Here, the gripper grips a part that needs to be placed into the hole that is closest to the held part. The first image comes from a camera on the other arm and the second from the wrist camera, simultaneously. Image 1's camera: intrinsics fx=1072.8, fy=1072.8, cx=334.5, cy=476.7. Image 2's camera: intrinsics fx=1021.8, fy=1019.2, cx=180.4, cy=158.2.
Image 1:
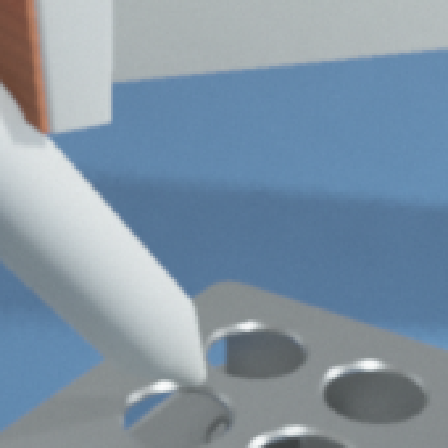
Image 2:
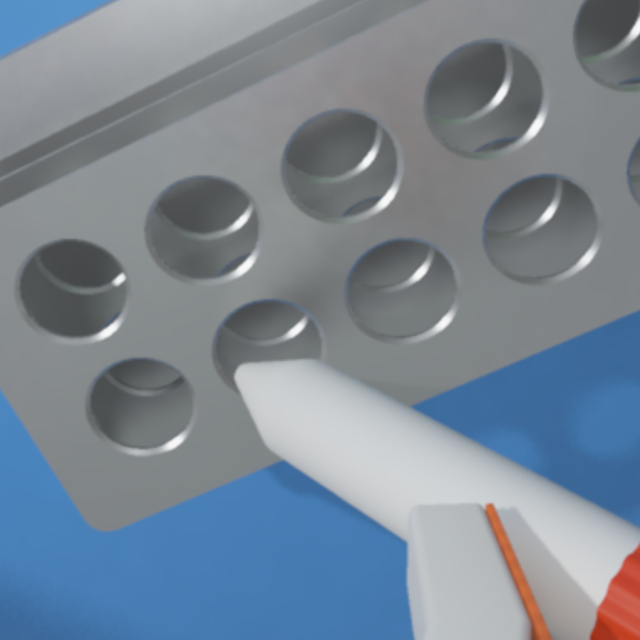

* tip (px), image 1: (195, 377)
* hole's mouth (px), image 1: (177, 414)
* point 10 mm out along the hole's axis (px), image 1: (175, 367)
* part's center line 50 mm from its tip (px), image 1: (26, 203)
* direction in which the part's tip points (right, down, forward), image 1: [0.38, 0.43, 0.82]
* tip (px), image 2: (244, 374)
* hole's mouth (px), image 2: (269, 350)
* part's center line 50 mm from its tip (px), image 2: (458, 501)
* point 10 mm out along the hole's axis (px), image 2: (273, 379)
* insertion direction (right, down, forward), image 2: [0.01, -0.32, 0.95]
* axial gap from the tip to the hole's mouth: 5.4 mm
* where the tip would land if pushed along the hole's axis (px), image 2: (243, 359)
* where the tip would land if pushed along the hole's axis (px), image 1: (196, 401)
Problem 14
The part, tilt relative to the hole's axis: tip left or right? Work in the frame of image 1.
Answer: right
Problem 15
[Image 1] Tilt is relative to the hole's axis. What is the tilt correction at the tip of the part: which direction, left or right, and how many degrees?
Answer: Left, 28.3°
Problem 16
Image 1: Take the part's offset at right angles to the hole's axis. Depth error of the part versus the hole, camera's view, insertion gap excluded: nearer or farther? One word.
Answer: farther
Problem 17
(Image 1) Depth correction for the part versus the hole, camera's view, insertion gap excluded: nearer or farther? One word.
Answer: nearer
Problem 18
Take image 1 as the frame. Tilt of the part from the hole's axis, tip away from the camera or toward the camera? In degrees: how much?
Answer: away, 21.3 degrees
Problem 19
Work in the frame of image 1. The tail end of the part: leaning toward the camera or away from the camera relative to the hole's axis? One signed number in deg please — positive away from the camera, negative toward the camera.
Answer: -21.3
